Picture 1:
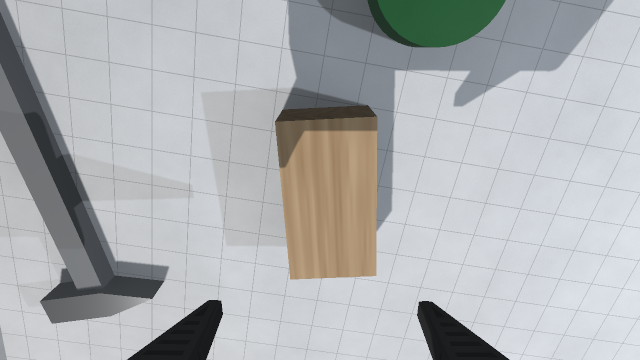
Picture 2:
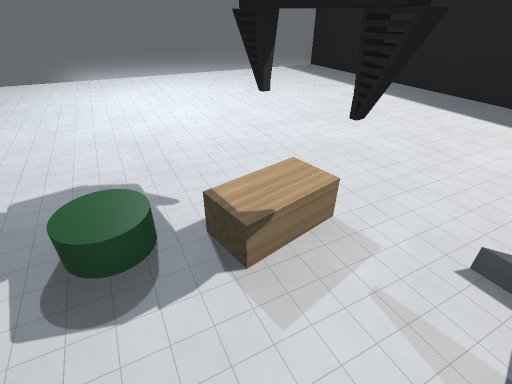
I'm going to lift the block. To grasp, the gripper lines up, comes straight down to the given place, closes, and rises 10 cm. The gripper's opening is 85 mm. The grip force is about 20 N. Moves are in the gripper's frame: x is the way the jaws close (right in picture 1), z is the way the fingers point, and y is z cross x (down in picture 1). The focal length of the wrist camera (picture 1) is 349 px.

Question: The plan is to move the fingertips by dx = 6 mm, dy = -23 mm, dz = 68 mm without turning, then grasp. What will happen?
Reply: It's held firmly, and lifts cleanly.

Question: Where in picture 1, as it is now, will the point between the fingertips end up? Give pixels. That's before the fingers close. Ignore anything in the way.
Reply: (331, 196)

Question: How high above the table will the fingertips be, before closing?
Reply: 37 mm

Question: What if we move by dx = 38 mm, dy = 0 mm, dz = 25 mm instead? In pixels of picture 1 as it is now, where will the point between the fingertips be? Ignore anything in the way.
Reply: (396, 273)

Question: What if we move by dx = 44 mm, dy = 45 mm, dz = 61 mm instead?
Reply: (388, 298)

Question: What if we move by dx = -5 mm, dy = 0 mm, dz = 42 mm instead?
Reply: (311, 254)

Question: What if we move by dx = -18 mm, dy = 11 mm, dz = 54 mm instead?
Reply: (289, 258)

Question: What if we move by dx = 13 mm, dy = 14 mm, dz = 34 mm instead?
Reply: (343, 285)

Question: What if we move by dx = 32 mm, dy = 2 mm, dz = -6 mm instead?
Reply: (395, 321)

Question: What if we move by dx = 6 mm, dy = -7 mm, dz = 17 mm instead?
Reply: (333, 271)
